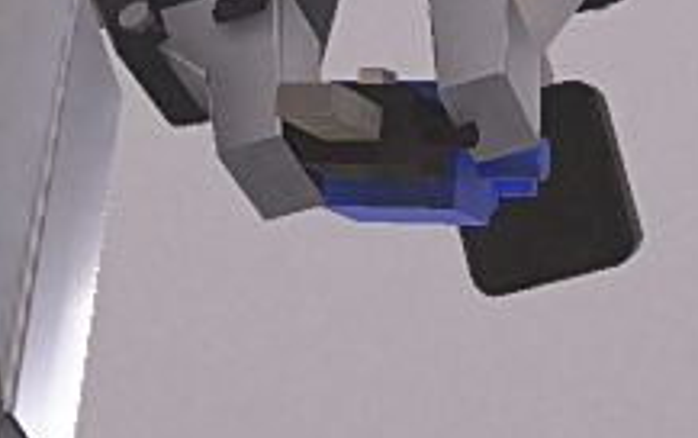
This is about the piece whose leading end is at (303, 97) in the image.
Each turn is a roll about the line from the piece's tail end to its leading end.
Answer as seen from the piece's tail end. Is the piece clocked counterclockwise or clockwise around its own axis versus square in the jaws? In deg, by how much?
Counterclockwise, 17.2 degrees
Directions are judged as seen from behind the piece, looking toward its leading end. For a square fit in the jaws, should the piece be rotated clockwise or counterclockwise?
Clockwise
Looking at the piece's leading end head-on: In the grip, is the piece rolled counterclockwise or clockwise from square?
Clockwise
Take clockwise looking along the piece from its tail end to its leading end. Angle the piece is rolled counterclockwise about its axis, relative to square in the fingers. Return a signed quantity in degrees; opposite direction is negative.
17.2
